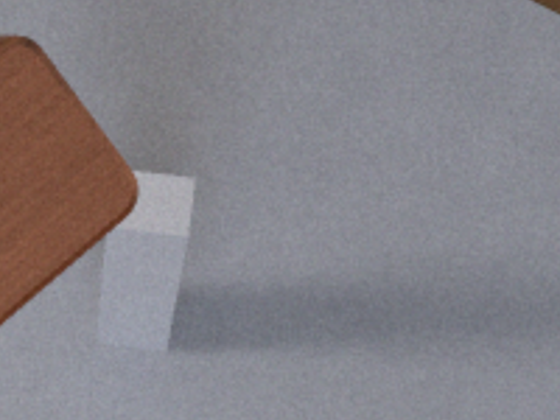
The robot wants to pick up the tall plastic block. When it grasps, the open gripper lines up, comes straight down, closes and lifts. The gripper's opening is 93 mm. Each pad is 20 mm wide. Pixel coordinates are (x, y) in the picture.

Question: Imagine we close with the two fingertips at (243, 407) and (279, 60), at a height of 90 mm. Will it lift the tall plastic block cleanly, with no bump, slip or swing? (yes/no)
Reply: no
